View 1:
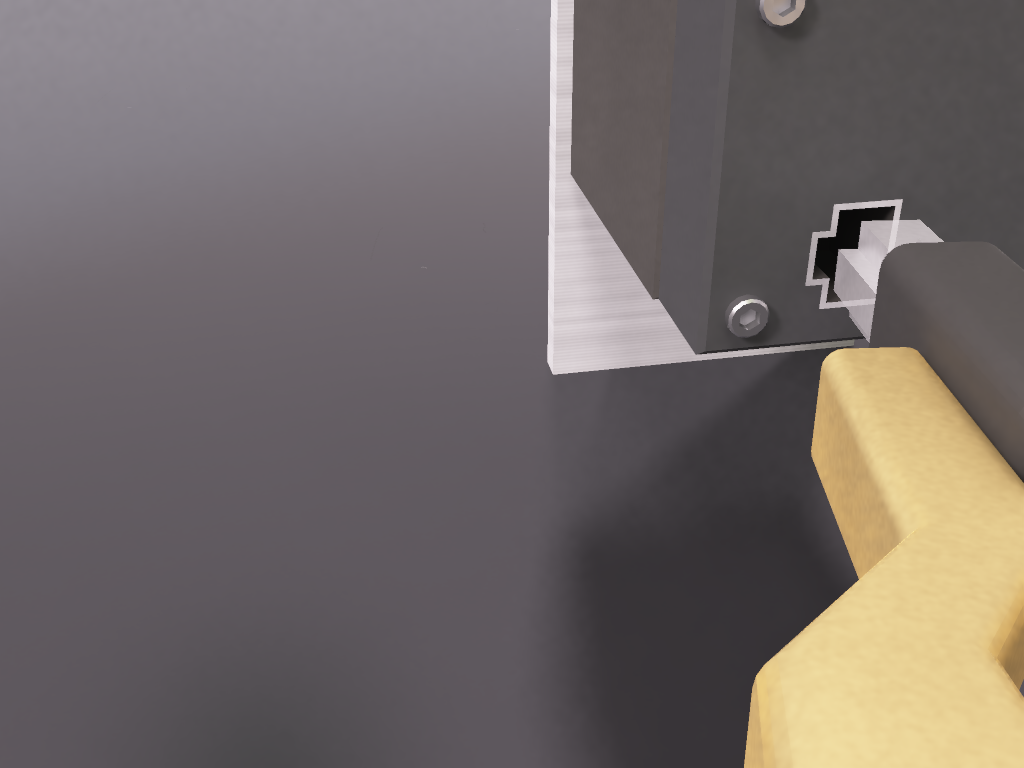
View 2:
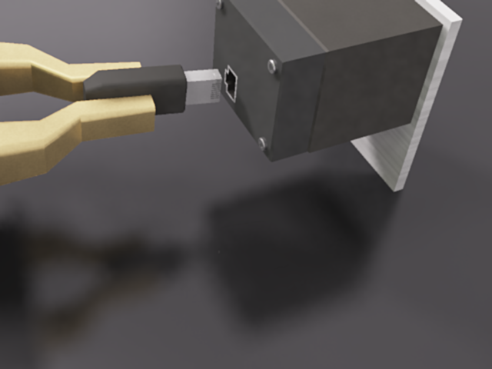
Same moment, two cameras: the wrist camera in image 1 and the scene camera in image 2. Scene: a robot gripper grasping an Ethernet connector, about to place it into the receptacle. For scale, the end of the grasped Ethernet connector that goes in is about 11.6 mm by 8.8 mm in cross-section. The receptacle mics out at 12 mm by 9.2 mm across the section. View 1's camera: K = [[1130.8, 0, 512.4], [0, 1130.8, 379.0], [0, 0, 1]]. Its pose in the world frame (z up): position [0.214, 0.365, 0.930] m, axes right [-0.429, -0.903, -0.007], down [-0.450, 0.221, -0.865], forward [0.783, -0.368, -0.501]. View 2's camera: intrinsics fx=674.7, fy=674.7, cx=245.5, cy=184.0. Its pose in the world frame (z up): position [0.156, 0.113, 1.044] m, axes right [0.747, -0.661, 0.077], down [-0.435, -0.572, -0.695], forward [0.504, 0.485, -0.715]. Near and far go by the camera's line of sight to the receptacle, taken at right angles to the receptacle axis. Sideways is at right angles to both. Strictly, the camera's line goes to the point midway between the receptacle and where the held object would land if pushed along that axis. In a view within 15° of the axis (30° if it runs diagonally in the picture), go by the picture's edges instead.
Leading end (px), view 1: (883, 268)
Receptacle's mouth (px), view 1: (859, 255)
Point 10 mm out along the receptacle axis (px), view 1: (899, 290)
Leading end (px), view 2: (218, 85)
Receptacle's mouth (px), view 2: (231, 84)
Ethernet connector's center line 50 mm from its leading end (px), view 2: (93, 95)
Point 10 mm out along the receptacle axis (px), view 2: (209, 89)
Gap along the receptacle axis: 5.9 mm
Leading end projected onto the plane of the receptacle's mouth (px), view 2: (231, 82)
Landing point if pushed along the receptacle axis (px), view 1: (860, 247)
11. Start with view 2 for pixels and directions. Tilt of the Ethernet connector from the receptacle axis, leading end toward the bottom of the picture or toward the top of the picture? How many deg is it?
Down, 8 degrees
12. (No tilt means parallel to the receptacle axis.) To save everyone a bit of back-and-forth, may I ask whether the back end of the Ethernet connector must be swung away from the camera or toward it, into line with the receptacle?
Toward
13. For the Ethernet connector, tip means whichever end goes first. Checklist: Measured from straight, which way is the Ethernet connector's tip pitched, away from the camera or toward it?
The tip is pitched 4° toward the camera.
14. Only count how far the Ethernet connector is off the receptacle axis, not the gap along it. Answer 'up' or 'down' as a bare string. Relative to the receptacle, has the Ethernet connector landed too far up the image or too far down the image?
up
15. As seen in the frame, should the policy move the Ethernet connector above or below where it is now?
Below
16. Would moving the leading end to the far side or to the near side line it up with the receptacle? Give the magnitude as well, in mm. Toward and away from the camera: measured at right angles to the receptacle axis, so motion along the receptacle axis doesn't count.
Far side, 0.6 mm
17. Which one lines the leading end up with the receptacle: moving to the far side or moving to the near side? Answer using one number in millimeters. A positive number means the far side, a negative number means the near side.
+0.6
